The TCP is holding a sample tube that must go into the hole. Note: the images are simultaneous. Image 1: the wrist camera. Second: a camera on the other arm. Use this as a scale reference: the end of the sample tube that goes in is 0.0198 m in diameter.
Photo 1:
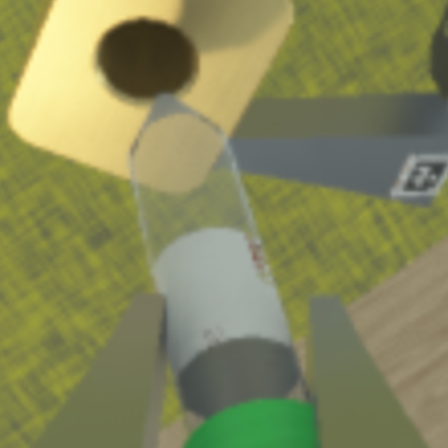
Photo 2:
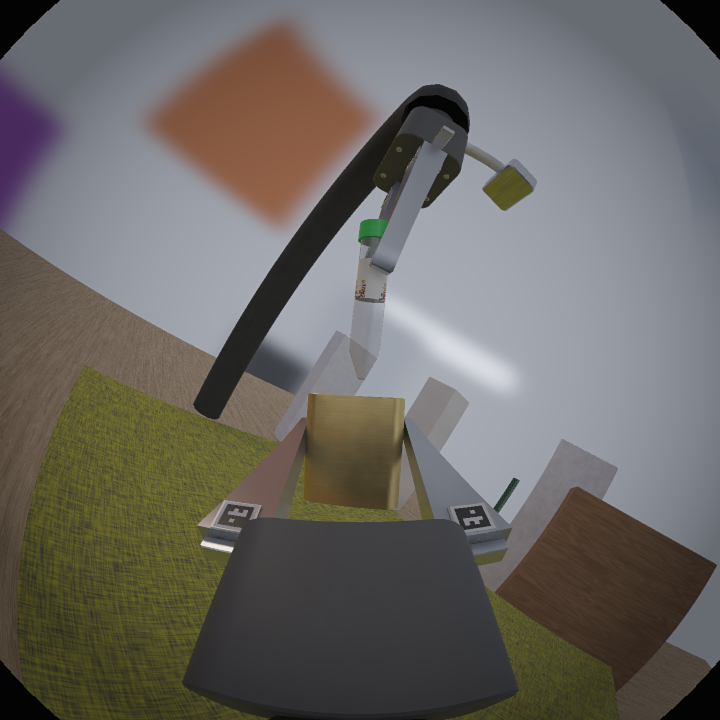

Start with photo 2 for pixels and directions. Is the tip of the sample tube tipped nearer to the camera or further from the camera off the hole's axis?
further
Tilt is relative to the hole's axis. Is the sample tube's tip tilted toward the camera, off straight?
No.
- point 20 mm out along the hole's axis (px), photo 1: (137, 118)
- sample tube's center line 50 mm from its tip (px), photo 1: (208, 268)
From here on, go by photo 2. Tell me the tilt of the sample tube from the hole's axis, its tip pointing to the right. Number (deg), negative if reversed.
-3
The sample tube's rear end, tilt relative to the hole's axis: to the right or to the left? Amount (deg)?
right, 3°
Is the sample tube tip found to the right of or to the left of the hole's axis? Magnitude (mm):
left, 0.8 mm
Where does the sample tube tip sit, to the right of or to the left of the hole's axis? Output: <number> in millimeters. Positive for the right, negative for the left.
-0.8
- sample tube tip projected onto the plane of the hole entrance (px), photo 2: (360, 396)
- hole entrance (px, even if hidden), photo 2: (361, 396)
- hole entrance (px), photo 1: (145, 63)
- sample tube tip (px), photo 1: (165, 103)
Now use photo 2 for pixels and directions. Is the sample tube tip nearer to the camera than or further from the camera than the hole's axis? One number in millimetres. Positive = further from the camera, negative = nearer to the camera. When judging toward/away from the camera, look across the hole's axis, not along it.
-5.4
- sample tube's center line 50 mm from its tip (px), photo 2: (369, 301)
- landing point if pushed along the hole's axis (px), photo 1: (169, 73)
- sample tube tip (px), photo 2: (361, 379)
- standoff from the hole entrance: 11.3 mm
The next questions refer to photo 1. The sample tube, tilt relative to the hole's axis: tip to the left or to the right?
left
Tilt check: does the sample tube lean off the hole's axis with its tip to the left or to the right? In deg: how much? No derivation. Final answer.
left, 12°
